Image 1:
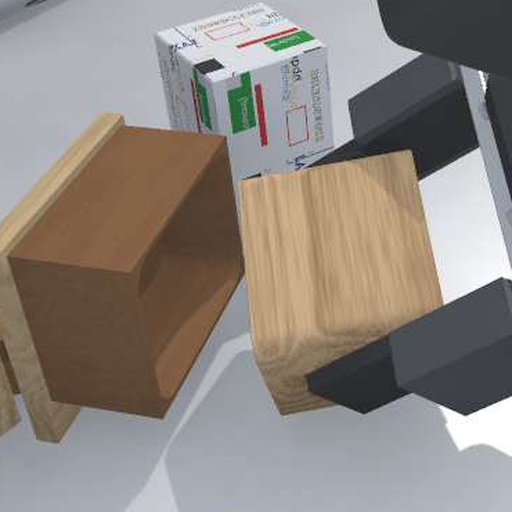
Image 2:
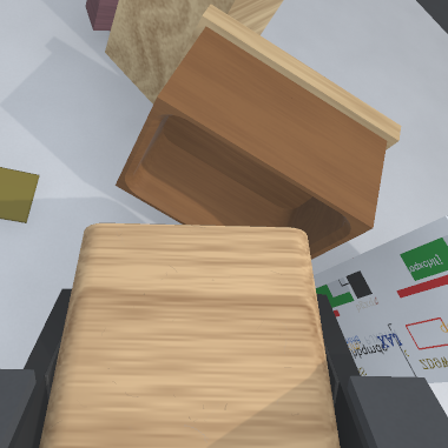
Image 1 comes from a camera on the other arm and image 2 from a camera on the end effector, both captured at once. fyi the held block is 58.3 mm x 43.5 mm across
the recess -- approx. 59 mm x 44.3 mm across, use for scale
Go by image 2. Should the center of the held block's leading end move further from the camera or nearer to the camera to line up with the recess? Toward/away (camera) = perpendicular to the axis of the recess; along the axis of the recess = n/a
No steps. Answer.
nearer
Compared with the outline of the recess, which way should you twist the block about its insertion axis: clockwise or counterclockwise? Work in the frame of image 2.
Twist it clockwise.
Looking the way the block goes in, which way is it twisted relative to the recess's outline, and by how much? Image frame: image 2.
Counterclockwise, 21.7°
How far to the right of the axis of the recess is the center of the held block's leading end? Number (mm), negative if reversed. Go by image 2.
-2
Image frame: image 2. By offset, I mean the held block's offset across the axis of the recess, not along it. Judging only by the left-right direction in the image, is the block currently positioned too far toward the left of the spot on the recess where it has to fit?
Yes
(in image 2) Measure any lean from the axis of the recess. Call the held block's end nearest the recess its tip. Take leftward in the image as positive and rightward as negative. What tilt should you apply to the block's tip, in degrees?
-20.7°
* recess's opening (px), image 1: (195, 272)
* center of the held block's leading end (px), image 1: (260, 298)
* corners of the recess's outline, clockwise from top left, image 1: (223, 152), (240, 270), (166, 400), (138, 275)
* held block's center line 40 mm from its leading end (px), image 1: (398, 273)
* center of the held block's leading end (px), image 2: (195, 261)
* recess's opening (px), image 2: (226, 204)
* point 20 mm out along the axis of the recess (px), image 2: (202, 259)
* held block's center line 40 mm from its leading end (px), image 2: (191, 420)
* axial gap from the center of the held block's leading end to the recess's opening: 19 mm
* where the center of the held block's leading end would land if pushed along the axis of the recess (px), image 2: (217, 211)
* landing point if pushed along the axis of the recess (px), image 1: (198, 290)
